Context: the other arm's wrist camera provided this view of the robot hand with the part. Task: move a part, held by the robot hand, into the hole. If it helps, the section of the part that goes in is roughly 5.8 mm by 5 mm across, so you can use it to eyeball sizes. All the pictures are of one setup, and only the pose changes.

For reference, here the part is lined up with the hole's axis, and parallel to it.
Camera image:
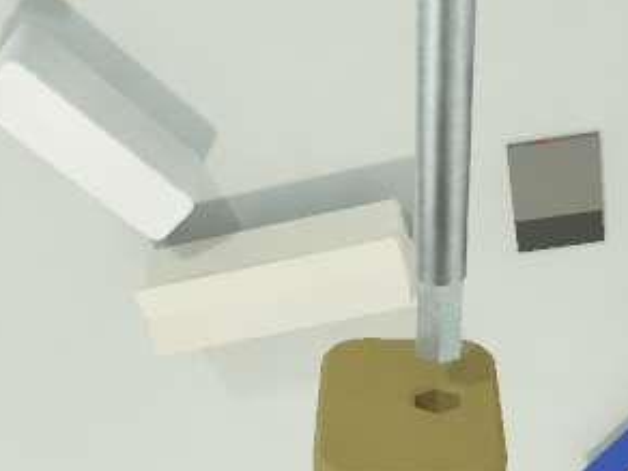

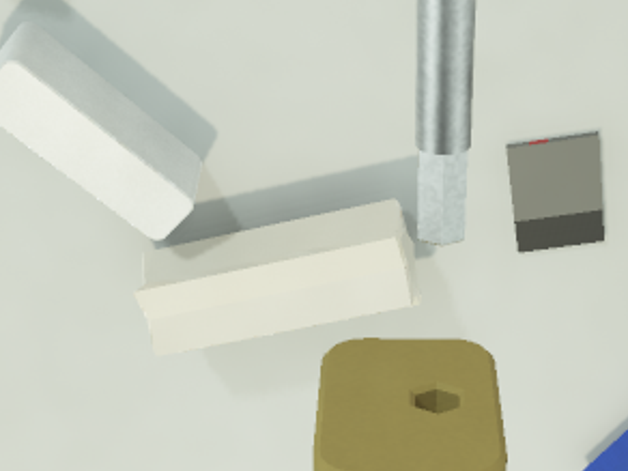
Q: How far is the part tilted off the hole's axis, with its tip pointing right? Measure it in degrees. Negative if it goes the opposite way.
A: 0
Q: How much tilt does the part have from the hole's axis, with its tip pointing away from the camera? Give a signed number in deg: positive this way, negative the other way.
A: 0
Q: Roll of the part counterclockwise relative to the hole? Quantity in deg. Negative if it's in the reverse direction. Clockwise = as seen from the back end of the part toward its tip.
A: 0
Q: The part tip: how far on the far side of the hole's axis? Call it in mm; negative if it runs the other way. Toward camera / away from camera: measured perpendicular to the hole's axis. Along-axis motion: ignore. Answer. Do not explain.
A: 0.1
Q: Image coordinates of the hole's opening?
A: (437, 397)

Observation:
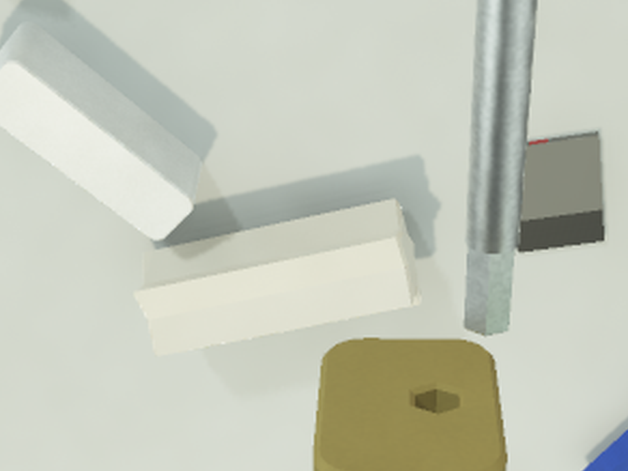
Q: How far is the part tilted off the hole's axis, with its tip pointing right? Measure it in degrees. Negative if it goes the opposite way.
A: -1
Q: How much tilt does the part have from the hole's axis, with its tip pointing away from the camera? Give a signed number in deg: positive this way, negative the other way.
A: 1
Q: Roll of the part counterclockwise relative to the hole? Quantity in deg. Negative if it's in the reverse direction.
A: -7
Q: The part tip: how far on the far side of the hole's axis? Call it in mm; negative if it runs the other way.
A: -1.8
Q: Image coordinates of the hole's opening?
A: (437, 397)

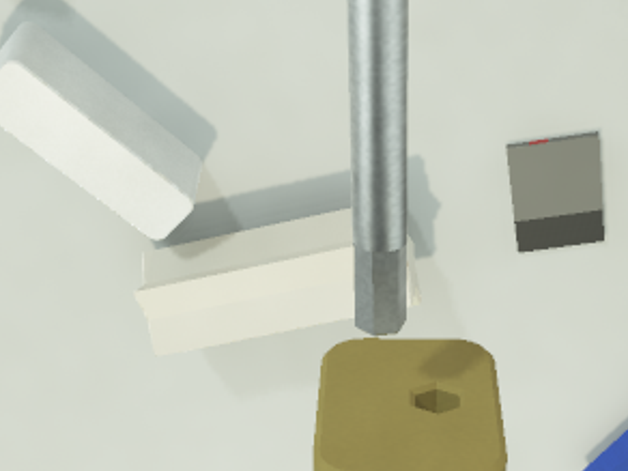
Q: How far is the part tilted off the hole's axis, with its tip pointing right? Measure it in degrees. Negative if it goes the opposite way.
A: 0
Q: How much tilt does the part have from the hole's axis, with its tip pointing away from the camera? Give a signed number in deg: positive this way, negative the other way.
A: 0
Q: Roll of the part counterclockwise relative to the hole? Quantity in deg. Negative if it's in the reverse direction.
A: -16
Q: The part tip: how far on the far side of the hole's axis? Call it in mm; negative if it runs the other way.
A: -3.6
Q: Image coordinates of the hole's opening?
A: (437, 397)

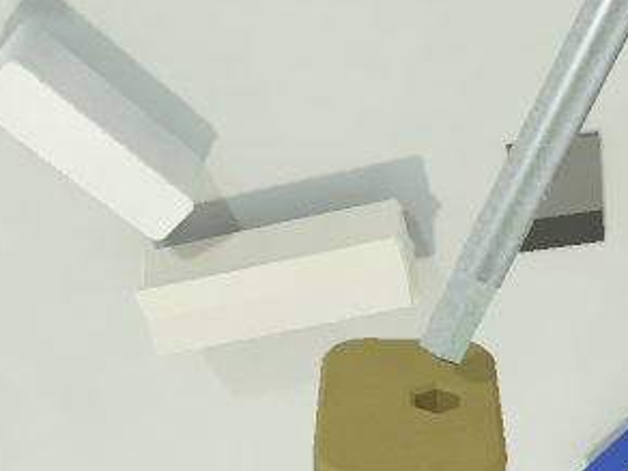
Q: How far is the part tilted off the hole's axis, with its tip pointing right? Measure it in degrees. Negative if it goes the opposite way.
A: -25
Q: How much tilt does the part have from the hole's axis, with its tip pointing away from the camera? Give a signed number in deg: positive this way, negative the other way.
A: -14
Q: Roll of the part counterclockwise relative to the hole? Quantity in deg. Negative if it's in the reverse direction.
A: -4
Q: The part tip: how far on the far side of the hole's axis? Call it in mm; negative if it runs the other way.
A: 0.1
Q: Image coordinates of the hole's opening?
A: (437, 397)

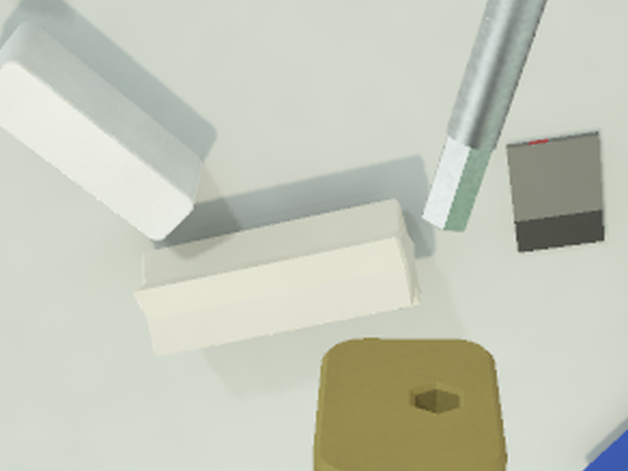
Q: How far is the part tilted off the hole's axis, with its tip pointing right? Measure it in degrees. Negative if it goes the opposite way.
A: -16
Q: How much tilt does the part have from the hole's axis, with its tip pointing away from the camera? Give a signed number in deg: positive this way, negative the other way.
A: 0
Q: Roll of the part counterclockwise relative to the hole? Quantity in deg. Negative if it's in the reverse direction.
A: -5
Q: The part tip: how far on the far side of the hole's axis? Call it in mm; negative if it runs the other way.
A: 6.9
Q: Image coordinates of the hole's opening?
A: (437, 397)
